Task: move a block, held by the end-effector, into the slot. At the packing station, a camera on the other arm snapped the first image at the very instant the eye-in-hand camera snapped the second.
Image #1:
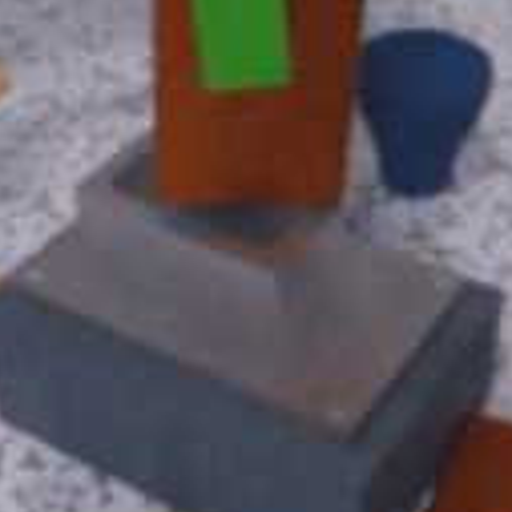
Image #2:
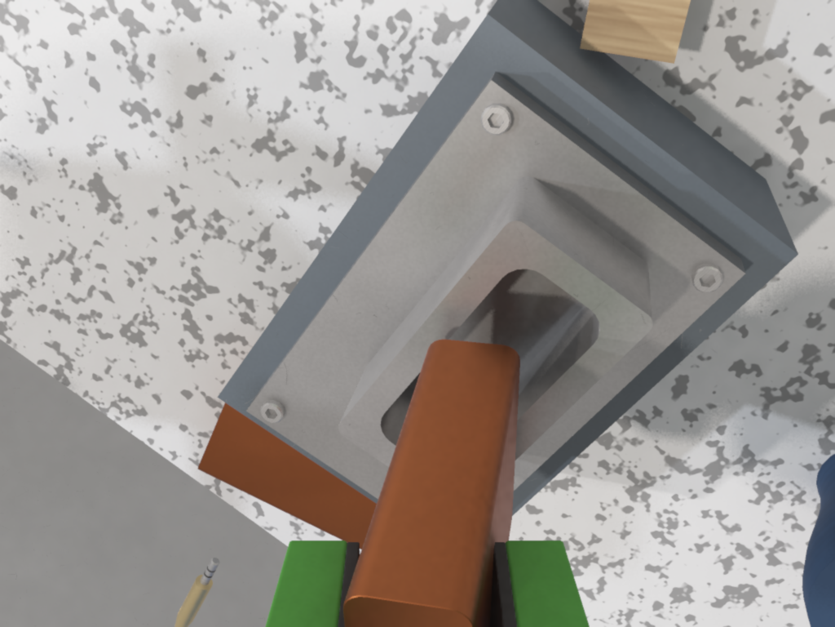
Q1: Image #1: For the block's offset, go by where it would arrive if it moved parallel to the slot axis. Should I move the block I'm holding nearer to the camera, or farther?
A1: I should move it farther.
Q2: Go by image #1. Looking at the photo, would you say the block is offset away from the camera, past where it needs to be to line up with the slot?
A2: No
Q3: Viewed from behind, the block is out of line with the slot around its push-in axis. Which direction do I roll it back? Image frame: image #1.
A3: Clockwise
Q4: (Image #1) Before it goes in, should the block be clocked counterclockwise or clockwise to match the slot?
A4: clockwise
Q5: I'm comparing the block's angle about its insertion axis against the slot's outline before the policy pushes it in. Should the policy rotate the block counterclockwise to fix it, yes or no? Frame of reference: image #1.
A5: No.
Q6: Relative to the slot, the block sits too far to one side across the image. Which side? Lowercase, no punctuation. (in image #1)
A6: right
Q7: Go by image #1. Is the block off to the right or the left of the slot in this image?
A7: The right
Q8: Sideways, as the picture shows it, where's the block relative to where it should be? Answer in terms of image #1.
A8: Too far right
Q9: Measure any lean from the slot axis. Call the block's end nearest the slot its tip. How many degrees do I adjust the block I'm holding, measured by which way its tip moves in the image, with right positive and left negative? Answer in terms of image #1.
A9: 4°
